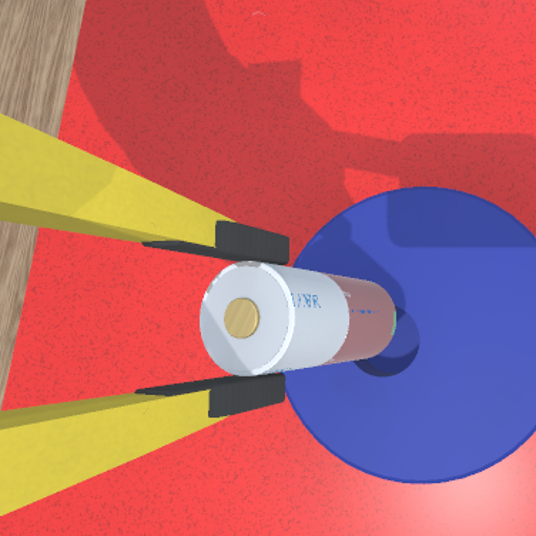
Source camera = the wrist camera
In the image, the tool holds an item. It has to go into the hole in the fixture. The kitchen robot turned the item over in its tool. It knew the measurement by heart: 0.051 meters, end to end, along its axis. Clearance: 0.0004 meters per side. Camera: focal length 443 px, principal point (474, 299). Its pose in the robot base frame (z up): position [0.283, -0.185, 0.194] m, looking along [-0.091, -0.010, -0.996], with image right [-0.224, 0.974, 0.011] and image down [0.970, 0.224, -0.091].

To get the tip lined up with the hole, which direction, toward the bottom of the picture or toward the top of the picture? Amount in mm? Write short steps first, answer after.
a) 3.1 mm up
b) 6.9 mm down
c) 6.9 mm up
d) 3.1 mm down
Tip at (361, 319), hole at (383, 340)
Gap along the axis ≈ 16.7 mm
Pushed straight in, it lands at (372, 321)
Its miss has a component of 18.9 px toward the top of the picture
Scale that way ≈ 2.72 px/mm
Offset = 18.9 / 2.72 = 6.9 mm
Answer: b
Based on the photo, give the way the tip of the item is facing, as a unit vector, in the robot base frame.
[-0.10, 0.27, -0.96]
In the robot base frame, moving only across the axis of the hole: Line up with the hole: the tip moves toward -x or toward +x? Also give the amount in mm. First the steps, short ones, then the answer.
Move to the right ≈ 4.2 mm, along [-0.22, 0.97, 0.00]
Move toward the bottom of the picture ≈ 7.0 mm, along [0.97, 0.22, 0.00]
x: 4.2 × -0.22 + 7.0 × 0.97 = 5.9 mm
Answer: +x, 5.9 mm
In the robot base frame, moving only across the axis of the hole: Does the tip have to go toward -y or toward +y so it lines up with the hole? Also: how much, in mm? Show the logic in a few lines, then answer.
Move to the right ≈ 4.2 mm, along [-0.22, 0.97, 0.00]
Move toward the bottom of the picture ≈ 7.0 mm, along [0.97, 0.22, 0.00]
y: 4.2 × 0.97 + 7.0 × 0.22 = 5.6 mm
Answer: +y, 5.6 mm
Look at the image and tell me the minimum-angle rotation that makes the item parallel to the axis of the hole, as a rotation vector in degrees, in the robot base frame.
[-16, -6, 0]
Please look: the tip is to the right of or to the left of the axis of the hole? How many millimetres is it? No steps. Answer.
left, 4.2 mm
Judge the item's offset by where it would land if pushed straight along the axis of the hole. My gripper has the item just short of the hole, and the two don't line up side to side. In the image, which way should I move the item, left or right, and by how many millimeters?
Right, 4.2 mm
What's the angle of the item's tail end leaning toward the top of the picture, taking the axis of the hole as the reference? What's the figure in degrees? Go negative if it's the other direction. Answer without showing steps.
-2
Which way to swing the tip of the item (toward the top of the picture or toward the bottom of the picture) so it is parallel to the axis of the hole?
down
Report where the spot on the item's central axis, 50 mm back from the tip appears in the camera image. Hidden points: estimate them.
(244, 318)
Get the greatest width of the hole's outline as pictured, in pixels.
73 px
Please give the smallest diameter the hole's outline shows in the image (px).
71 px
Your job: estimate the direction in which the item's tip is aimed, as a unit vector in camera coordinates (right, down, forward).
[0.28, 0.05, 0.96]
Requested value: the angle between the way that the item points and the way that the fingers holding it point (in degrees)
0°
